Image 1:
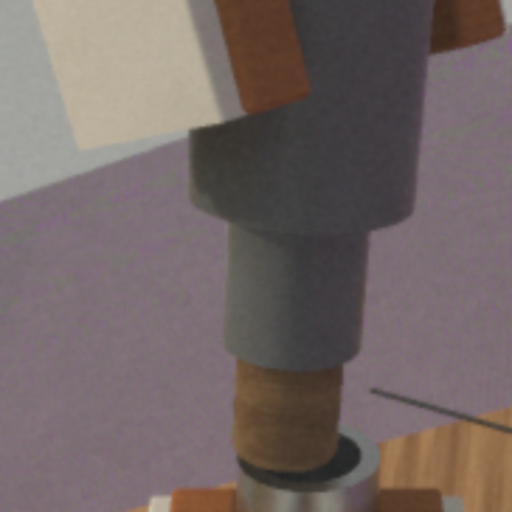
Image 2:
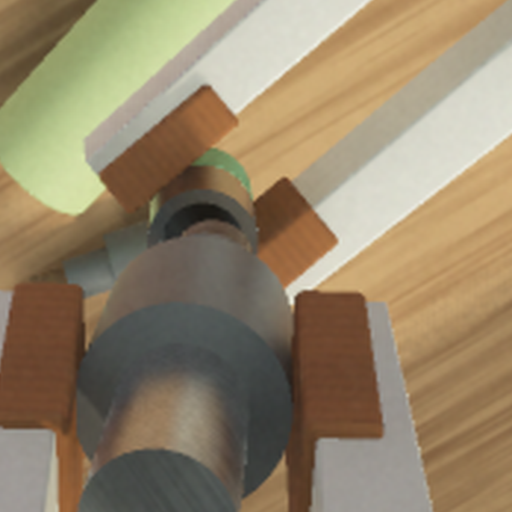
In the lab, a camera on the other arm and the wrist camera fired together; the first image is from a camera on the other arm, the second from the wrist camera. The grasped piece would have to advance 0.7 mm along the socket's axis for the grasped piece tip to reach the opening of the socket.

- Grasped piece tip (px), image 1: (284, 447)
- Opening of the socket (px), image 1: (308, 454)
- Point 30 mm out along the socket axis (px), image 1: (311, 168)
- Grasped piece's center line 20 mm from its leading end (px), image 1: (296, 258)
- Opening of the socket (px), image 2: (202, 243)
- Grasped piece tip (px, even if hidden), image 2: (213, 259)
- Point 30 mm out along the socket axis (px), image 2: (202, 326)
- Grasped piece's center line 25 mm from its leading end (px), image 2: (199, 326)
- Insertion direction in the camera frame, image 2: [0.03, -0.15, 0.99]
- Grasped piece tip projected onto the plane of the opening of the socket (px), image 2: (213, 257)
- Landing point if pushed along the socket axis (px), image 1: (284, 453)

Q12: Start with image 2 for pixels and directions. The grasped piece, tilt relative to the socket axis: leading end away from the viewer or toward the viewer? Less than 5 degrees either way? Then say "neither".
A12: neither

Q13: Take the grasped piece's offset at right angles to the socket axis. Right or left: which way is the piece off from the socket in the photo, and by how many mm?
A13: Right, 1 mm

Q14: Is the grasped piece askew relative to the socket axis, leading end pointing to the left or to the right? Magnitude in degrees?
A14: 4 degrees right

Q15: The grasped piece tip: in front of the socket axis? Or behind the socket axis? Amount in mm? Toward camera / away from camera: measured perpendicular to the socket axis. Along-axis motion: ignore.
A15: 2 mm behind

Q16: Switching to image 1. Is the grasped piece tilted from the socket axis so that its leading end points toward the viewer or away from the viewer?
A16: Toward
